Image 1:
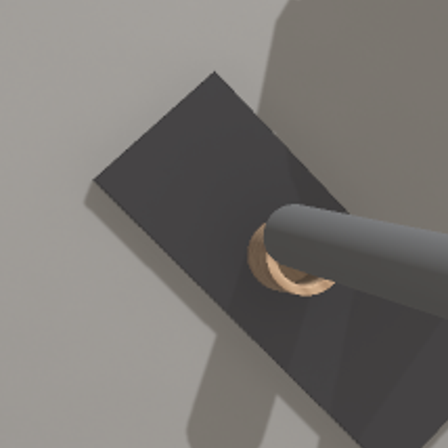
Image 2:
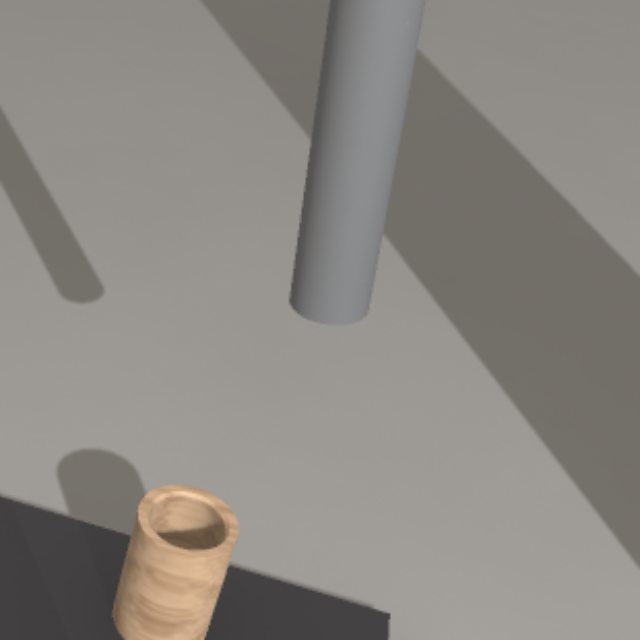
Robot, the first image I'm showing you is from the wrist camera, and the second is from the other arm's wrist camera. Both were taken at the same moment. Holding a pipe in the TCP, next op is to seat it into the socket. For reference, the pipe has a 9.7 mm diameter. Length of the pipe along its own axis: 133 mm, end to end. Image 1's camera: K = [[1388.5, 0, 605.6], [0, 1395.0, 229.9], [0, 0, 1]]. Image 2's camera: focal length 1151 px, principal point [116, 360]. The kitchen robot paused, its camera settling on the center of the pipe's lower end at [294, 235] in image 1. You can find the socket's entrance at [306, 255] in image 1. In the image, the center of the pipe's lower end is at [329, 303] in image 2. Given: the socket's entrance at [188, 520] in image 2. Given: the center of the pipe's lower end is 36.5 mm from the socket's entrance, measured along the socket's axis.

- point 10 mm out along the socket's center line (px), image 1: [318, 256]
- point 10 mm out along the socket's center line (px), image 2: [204, 465]
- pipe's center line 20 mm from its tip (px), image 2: [353, 153]
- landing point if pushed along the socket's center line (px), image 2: [257, 518]
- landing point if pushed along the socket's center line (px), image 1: [253, 235]
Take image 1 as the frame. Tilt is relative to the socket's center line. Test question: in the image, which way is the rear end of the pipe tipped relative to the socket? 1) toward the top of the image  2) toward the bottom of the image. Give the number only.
2
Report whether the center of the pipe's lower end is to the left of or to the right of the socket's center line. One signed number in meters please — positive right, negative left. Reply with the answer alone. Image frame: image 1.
-0.0096
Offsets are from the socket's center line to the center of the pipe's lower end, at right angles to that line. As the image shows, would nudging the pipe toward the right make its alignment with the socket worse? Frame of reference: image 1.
No
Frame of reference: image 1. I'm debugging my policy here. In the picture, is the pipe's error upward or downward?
Upward
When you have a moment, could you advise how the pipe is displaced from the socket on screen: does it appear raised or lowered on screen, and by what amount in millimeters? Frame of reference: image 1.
Raised, 3.6 mm
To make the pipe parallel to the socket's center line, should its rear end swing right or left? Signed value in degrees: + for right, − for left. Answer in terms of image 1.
-7
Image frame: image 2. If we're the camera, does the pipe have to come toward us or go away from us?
toward us
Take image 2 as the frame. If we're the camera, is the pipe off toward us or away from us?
away from us
